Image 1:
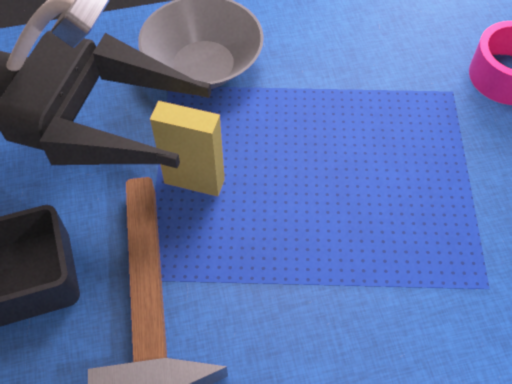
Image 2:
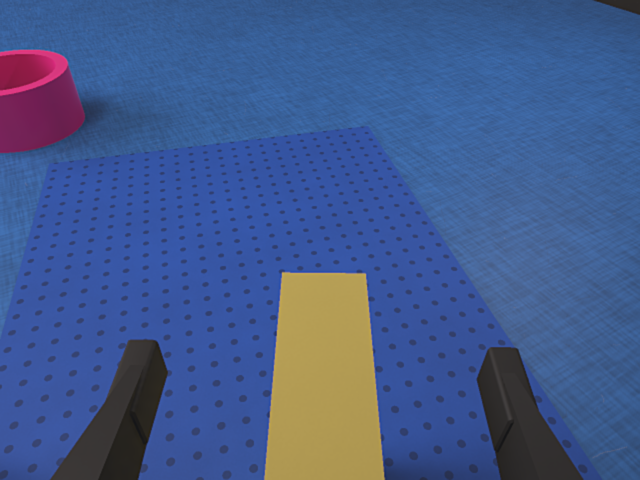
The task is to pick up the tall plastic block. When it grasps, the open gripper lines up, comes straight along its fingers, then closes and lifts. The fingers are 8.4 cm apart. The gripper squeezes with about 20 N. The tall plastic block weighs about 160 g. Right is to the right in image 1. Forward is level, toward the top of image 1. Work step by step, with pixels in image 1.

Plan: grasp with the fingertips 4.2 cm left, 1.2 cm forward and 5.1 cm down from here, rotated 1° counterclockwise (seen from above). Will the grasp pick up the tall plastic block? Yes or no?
Open fingertips: (145, 177) and (173, 116)
Their height above the table: 5.4 cm
Way in: clear.
Between the pads: nothing. They close 0.2 cm short of it.
Answer: No
